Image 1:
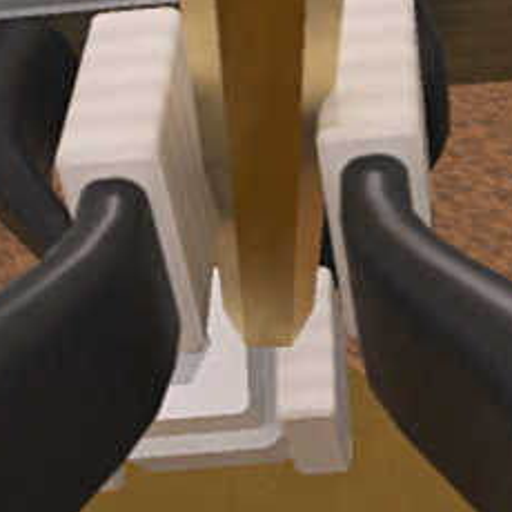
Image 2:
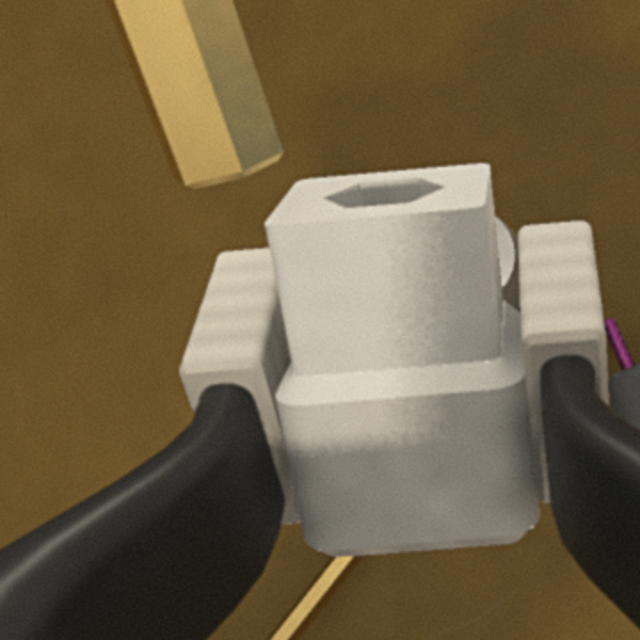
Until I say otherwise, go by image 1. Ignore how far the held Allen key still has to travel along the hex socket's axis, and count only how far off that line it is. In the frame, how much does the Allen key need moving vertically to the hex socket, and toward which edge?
2.4 mm, toward the bottom edge
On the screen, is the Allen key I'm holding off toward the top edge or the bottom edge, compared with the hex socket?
top
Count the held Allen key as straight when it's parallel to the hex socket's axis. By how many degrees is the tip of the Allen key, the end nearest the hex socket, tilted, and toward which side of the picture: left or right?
8° to the left
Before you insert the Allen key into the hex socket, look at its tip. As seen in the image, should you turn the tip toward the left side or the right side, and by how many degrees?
The right side, 8 degrees
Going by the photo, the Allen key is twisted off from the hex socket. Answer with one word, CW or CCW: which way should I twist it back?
CCW
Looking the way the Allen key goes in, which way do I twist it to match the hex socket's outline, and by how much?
Counterclockwise, 3°
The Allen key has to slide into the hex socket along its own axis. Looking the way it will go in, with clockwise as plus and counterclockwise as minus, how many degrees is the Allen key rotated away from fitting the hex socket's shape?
+3°
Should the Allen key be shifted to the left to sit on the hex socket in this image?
Yes
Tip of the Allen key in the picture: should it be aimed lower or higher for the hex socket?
higher
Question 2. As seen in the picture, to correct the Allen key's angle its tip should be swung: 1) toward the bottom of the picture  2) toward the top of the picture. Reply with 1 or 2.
2
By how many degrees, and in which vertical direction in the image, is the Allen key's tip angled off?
2° down
